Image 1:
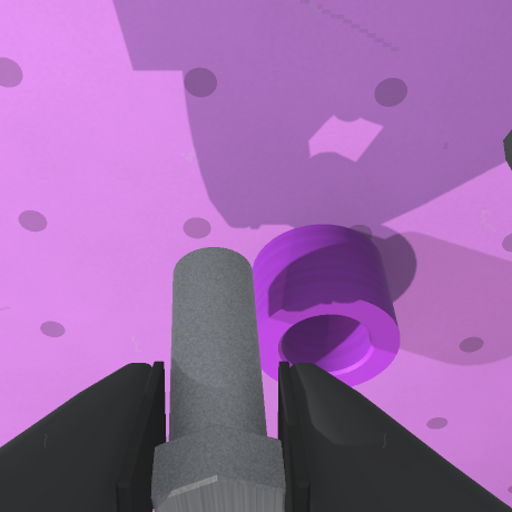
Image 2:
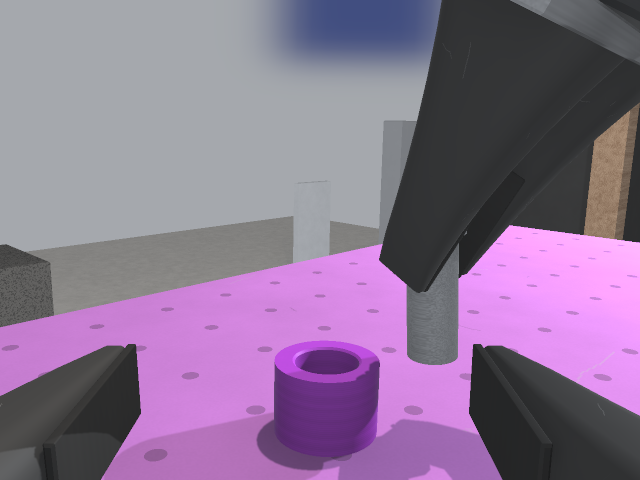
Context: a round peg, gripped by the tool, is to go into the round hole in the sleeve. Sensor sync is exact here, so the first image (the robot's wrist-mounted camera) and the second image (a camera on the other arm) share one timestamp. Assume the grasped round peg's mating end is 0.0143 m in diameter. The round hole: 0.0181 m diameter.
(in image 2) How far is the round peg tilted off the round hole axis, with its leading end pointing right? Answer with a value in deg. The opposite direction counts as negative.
3
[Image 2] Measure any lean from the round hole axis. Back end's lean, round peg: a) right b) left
b
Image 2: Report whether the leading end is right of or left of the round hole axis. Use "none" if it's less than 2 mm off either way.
right
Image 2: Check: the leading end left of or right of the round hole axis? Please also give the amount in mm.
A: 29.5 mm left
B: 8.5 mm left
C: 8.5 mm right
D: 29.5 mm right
D
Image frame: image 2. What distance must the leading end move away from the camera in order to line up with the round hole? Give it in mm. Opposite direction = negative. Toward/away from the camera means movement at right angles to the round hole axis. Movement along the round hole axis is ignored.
-7.5
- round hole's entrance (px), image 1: (326, 347)
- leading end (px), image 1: (212, 275)
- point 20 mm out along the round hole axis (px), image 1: (337, 434)
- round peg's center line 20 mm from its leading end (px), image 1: (215, 367)
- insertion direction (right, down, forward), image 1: [0.00, -0.66, 0.75]
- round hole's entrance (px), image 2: (327, 359)
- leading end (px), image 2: (432, 354)
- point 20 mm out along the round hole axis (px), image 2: (328, 290)
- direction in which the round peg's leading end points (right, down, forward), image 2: [0.04, 0.98, 0.20]
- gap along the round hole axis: 0.6 mm
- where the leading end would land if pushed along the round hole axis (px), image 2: (432, 356)
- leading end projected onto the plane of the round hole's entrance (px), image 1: (213, 272)
